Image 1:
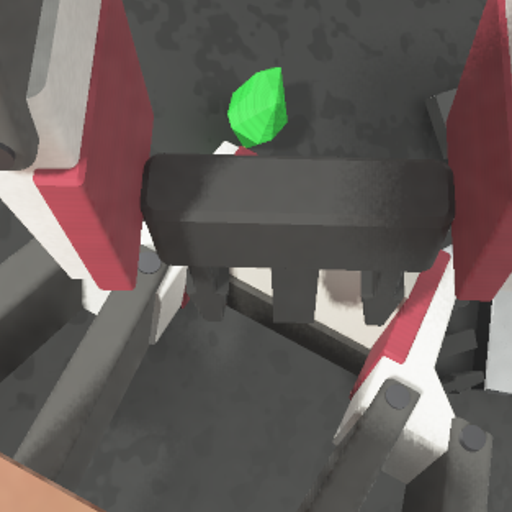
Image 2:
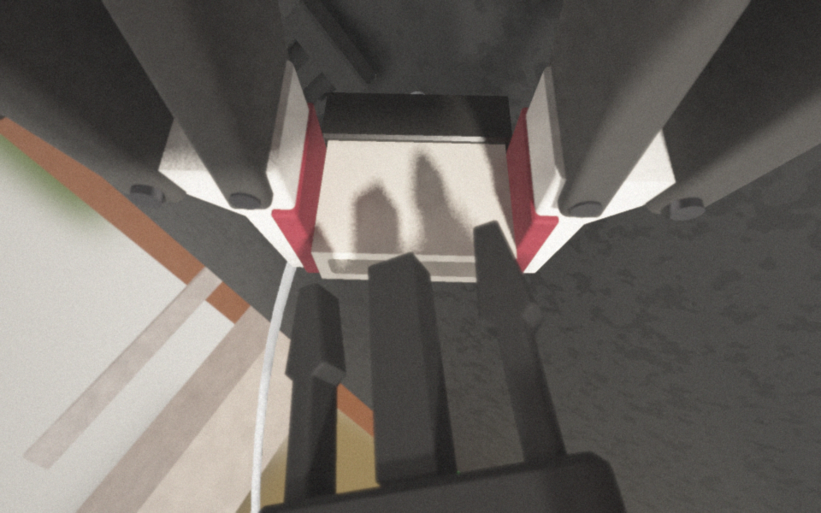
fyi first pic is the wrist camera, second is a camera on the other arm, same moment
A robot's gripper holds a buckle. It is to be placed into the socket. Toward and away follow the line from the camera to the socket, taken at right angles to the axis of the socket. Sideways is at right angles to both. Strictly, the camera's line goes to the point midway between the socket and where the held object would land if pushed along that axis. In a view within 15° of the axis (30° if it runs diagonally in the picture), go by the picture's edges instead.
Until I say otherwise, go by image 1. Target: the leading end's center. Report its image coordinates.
(294, 306)
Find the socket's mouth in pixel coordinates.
(328, 226)
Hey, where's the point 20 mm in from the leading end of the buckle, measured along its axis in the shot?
(295, 261)
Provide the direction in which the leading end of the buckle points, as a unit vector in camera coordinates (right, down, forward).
[0.01, 0.38, 0.93]
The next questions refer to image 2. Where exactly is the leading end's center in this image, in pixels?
(399, 267)
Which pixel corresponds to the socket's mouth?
(413, 268)
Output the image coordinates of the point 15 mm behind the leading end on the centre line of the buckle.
(408, 368)
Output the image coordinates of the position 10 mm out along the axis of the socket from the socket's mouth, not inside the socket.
(412, 314)
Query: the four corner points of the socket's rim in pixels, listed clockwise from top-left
(326, 258), (501, 263), (494, 277), (331, 273)
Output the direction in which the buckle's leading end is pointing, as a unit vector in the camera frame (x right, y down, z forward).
[-0.09, -0.81, 0.58]
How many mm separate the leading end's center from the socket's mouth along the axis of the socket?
12 mm
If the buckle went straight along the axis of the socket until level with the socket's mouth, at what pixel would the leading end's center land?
(402, 199)
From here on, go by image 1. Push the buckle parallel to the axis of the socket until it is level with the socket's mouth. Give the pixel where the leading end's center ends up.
(283, 330)
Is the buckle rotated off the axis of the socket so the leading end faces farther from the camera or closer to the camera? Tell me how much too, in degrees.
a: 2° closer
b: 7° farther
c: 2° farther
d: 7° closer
b
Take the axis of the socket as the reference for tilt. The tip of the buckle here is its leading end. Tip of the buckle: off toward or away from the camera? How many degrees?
Away, 7°
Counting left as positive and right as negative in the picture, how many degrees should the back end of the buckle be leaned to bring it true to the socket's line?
-7°
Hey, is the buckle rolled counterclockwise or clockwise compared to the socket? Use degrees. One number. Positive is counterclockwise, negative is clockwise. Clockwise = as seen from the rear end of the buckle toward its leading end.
25
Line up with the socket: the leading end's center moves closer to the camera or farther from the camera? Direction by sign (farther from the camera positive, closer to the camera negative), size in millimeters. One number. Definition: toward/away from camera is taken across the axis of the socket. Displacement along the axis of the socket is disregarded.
24
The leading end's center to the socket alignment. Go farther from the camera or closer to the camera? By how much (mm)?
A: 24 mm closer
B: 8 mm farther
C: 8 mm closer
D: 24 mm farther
D
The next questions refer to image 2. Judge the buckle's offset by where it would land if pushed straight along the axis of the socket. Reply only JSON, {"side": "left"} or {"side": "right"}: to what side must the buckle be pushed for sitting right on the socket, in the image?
{"side": "right"}
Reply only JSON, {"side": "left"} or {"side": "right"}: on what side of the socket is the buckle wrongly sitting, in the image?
{"side": "left"}
